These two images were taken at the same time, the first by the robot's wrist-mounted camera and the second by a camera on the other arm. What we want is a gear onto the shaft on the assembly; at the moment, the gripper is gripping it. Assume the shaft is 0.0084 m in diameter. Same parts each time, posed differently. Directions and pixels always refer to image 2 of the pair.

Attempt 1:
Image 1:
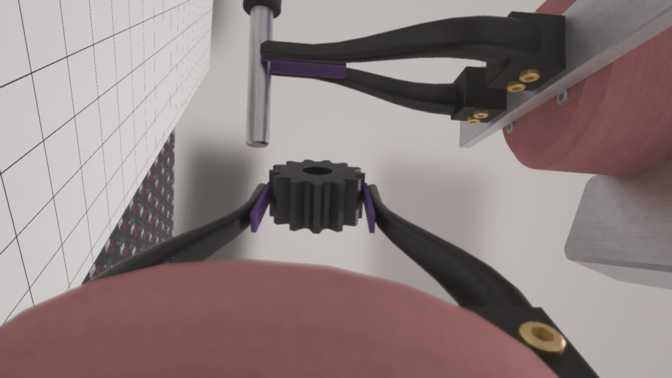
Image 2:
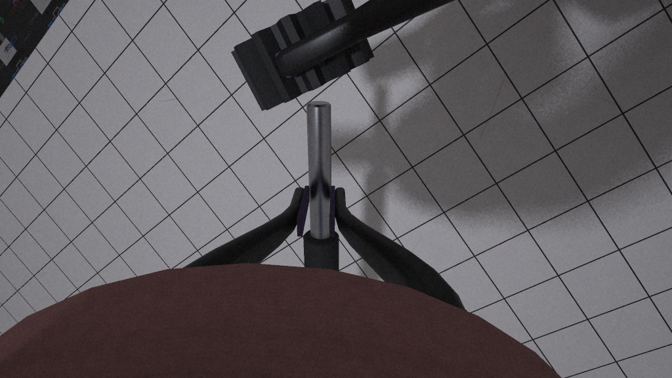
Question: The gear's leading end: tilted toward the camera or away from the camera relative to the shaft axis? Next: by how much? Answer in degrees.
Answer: 4° toward
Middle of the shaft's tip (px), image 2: x=318, y=102

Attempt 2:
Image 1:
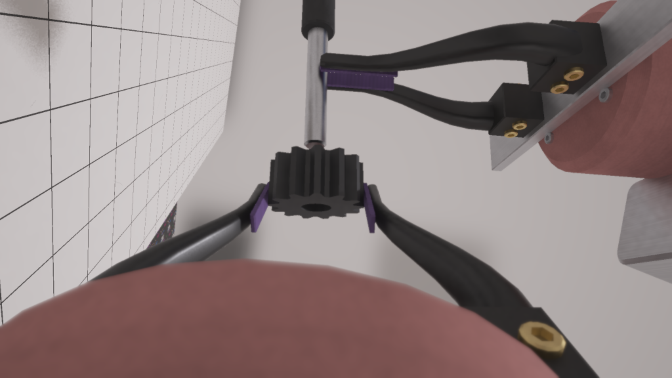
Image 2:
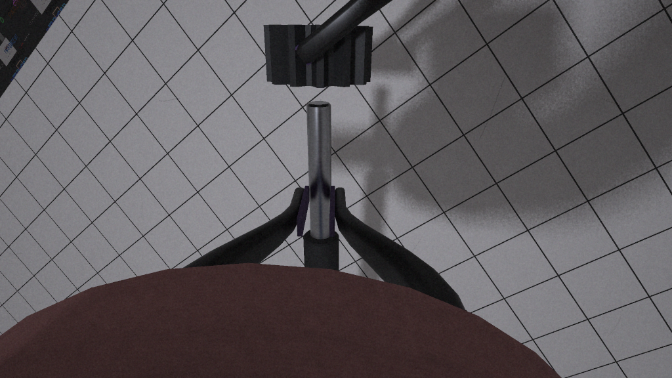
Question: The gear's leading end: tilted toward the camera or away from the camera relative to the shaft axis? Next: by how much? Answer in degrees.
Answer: 0°
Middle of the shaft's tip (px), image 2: x=318, y=102

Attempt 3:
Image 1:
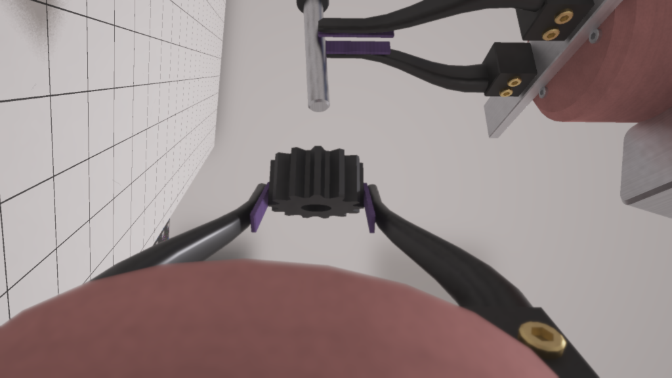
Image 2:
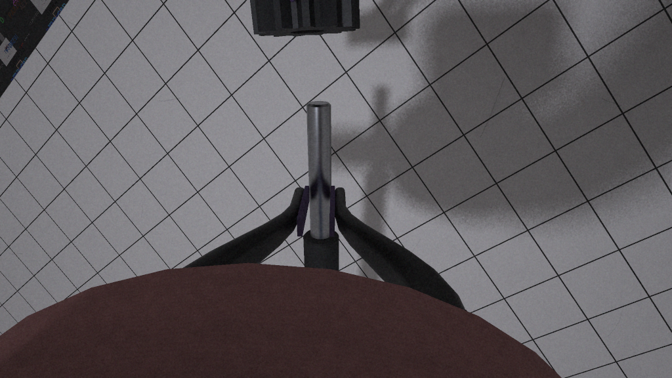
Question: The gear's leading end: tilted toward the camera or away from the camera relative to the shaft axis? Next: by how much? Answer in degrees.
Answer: 4° toward
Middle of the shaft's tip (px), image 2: x=318, y=102

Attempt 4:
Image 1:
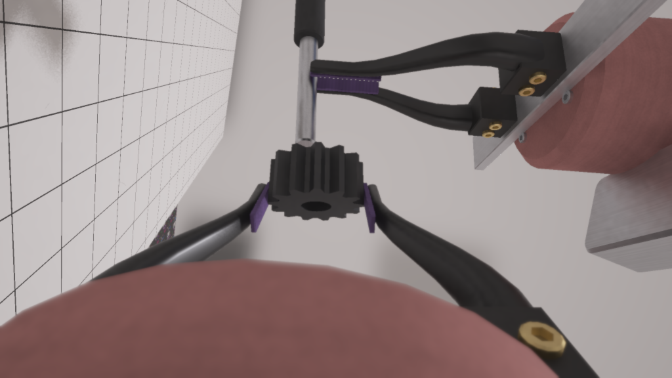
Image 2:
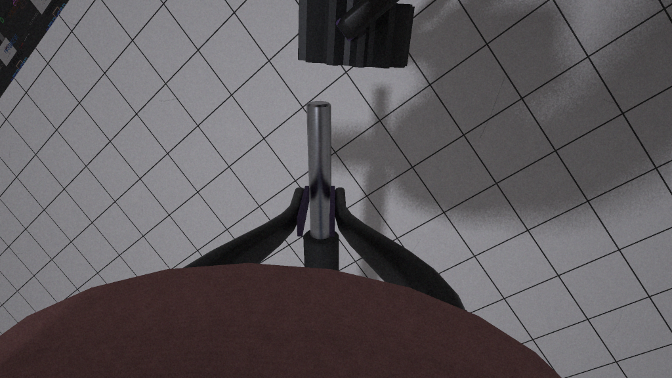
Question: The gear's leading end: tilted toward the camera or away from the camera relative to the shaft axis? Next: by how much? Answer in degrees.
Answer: 0°
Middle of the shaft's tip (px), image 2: x=318, y=102
